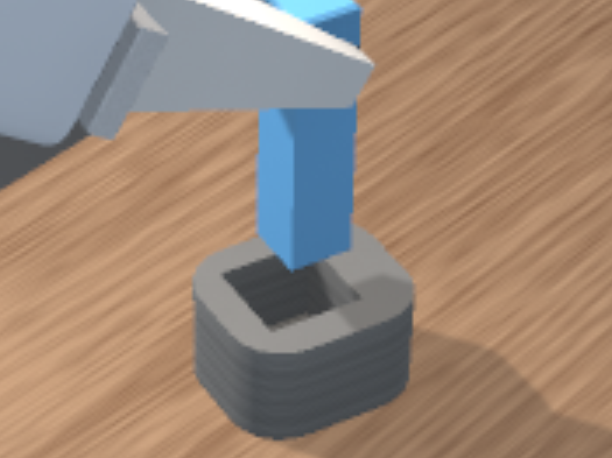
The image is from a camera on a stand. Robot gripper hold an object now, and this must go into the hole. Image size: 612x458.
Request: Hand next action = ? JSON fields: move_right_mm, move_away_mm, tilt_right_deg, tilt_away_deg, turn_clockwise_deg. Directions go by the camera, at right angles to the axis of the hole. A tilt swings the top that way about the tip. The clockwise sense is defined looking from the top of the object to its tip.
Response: {"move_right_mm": -2.5, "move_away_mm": -0.9, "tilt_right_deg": 0, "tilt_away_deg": 0, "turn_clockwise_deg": 0}
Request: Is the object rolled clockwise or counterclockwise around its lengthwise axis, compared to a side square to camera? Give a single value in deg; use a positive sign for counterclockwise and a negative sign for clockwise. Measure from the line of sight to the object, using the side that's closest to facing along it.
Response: 31.5
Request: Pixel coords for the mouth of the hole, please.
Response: [290, 286]
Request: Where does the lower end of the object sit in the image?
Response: [303, 244]
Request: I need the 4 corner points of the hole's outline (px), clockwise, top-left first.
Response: [220, 274], [308, 242], [361, 298], [271, 332]
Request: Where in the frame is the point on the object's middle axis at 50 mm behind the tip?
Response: [309, 37]
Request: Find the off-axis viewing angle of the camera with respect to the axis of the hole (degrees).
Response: 50.9°
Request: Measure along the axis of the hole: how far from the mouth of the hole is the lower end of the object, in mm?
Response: 10 mm
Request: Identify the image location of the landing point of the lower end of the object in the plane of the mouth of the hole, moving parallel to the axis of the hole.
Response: [302, 283]
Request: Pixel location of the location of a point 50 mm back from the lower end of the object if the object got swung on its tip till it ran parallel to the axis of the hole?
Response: [309, 37]
